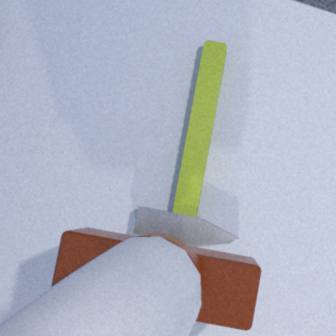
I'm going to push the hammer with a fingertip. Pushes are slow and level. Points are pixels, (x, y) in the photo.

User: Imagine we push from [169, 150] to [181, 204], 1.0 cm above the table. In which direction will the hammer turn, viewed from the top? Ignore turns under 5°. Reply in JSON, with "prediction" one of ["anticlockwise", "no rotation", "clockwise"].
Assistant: {"prediction": "clockwise"}
